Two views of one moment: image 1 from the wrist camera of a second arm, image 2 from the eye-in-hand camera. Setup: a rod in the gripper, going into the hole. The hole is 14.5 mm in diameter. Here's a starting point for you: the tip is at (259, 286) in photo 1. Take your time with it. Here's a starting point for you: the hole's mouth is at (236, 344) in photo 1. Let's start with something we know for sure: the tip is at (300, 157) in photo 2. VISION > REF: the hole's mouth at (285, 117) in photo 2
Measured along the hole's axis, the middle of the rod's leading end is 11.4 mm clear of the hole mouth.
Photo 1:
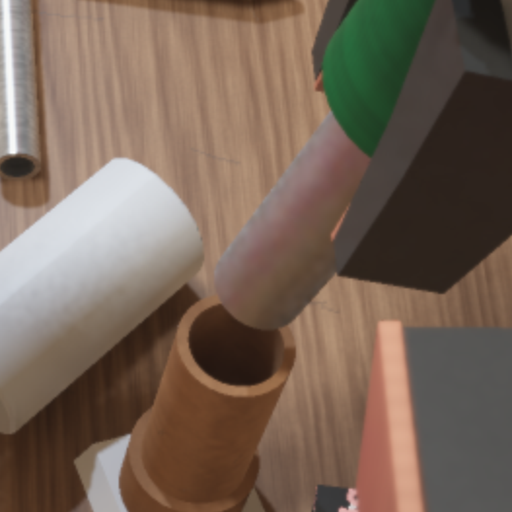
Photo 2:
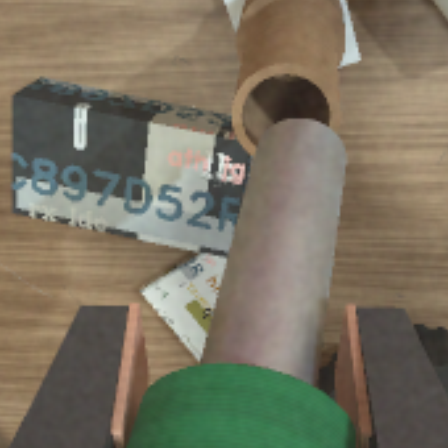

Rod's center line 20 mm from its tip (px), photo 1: (315, 217)
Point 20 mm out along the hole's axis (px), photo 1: (265, 267)
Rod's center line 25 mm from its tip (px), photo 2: (278, 272)
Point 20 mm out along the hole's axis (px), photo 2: (281, 177)
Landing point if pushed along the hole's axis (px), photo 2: (301, 124)
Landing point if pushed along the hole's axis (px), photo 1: (243, 329)

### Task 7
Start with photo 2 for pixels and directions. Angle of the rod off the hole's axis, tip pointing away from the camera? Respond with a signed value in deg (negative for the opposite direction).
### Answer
-9

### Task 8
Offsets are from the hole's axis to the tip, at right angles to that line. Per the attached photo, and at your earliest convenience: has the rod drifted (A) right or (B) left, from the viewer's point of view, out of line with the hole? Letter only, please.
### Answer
A

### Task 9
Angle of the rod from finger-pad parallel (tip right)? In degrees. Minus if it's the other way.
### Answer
9

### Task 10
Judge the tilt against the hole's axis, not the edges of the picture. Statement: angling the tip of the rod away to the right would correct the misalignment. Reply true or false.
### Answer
false

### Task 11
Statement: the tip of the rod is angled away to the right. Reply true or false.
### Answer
true

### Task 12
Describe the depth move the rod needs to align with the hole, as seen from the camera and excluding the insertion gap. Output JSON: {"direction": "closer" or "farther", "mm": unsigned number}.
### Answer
{"direction": "closer", "mm": 1.1}
